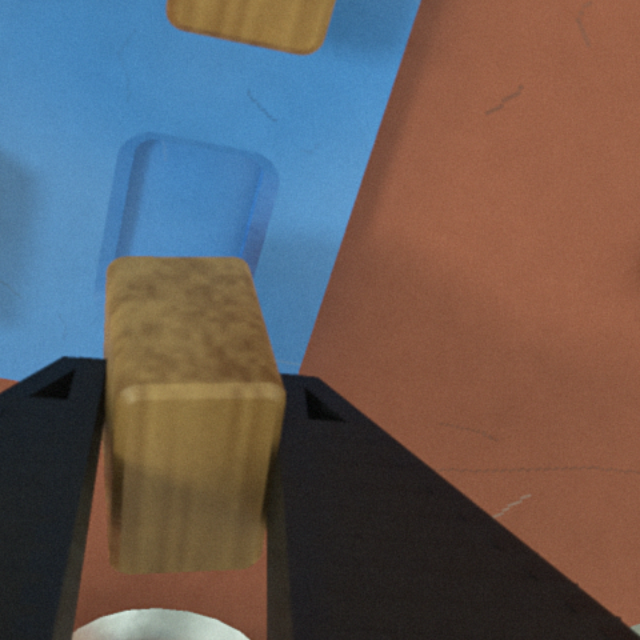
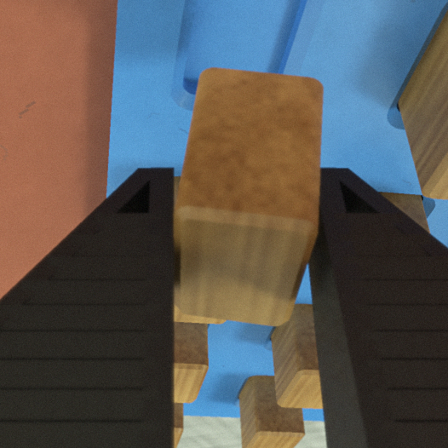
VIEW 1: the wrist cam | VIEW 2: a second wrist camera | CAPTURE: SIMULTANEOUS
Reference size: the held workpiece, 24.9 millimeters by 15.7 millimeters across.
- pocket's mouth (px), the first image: [182, 242]
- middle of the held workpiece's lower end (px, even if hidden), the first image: [171, 343]
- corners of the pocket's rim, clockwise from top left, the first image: [136, 143], [267, 169], [224, 329], [105, 308]
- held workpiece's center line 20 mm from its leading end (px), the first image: [190, 465]
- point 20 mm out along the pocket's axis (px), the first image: [174, 336]
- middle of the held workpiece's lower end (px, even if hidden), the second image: [253, 134]
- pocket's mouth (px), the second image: [243, 46]
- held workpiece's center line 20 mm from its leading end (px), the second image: [239, 254]
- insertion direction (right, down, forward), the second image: [0.00, -0.83, 0.56]
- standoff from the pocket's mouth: 19.9 mm
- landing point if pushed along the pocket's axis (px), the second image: [245, 40]
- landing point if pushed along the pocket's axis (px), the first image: [180, 249]
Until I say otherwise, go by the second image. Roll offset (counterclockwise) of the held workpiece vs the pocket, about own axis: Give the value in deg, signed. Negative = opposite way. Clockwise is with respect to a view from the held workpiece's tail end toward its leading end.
7
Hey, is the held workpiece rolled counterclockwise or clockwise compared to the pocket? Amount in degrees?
counterclockwise, 7 degrees
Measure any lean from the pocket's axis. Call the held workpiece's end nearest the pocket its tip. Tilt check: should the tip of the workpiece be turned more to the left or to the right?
left
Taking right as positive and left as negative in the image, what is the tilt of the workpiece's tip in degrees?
9°
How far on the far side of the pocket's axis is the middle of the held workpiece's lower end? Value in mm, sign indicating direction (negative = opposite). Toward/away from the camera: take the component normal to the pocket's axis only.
-1.1
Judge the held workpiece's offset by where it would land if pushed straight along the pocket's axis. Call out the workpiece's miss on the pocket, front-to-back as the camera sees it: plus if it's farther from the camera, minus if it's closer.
-1.1 mm
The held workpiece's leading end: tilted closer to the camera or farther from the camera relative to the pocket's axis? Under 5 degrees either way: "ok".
ok
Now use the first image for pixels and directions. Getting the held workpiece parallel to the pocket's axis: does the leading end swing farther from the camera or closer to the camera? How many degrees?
closer, 1 degree
